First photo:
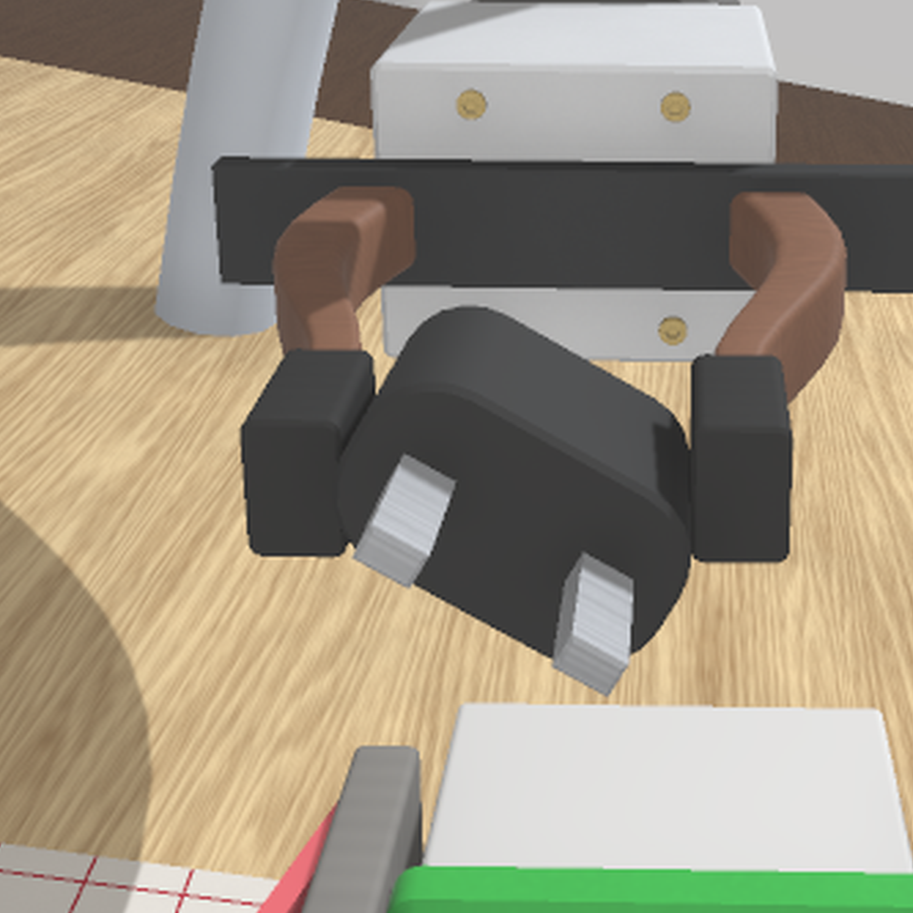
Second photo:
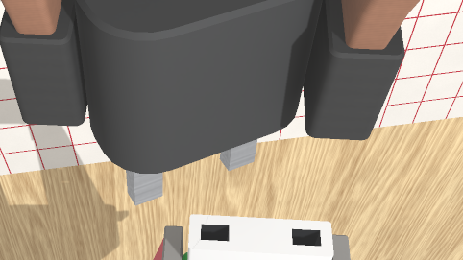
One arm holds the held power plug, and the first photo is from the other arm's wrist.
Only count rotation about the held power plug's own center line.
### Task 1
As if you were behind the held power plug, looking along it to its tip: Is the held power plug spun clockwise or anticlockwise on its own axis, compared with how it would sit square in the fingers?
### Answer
anticlockwise
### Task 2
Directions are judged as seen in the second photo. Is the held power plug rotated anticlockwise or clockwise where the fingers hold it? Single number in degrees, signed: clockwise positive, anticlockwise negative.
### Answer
-29.9
